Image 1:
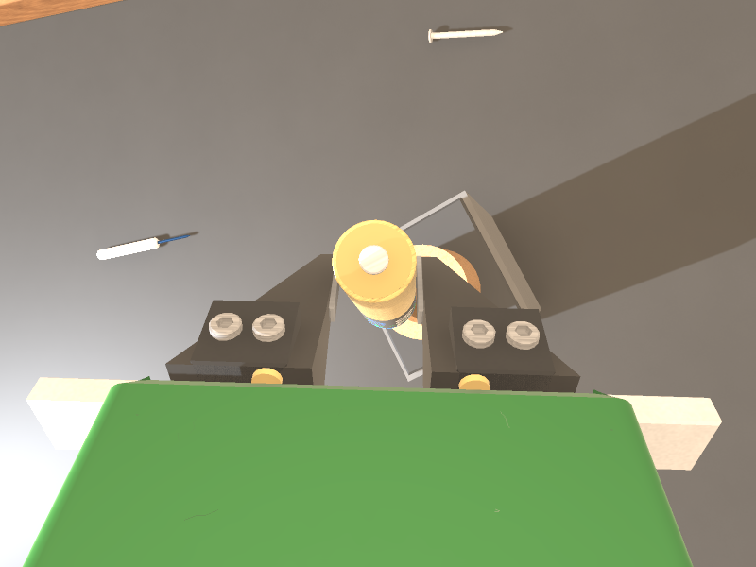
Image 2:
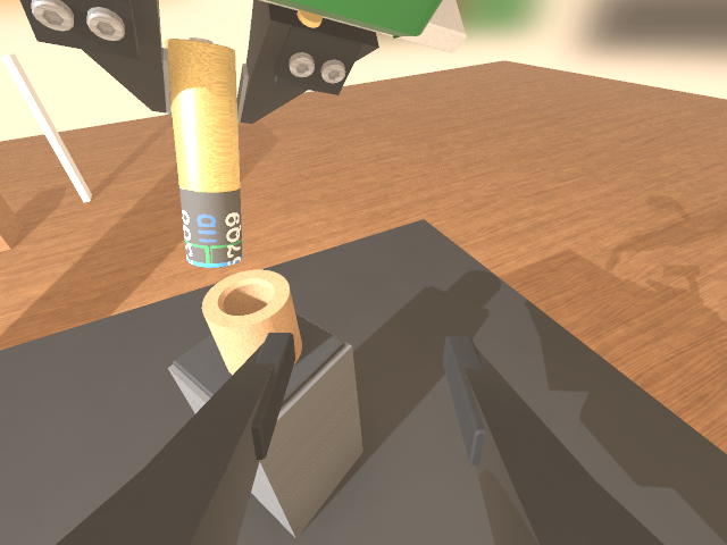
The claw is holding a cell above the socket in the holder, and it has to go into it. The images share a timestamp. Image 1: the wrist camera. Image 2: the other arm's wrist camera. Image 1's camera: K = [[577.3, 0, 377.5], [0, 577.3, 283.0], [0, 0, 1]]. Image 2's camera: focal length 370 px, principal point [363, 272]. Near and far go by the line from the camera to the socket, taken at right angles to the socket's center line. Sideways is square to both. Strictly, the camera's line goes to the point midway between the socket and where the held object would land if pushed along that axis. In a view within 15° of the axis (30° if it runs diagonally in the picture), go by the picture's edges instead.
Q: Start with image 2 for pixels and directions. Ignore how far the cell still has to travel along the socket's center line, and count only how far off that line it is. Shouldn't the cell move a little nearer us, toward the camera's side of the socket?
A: No
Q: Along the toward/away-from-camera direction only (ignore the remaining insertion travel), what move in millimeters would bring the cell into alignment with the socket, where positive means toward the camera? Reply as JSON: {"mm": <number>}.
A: {"mm": -2}
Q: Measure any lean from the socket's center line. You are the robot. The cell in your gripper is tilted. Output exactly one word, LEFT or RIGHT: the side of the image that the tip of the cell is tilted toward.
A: LEFT
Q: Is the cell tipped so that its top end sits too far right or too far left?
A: right
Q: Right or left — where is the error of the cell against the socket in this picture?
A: Left
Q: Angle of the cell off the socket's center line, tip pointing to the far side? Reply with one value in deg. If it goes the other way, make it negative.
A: -9.5
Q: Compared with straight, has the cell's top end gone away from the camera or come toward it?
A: Away
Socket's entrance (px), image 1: [420, 292]
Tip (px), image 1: [387, 300]
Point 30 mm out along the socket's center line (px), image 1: [398, 293]
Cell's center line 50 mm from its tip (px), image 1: [378, 273]
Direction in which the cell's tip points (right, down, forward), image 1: [0.06, 0.16, 0.98]
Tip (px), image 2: [215, 258]
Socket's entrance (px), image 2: [246, 295]
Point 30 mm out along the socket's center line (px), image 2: [225, 231]
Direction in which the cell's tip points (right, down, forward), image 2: [-0.10, 0.91, 0.40]
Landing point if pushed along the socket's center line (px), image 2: [232, 304]
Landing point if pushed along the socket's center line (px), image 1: [404, 298]
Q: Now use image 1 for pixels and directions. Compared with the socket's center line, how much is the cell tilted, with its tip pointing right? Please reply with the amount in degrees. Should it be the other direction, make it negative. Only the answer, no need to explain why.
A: -13.6
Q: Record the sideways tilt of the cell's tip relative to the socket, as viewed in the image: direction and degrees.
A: Left, 13.6°
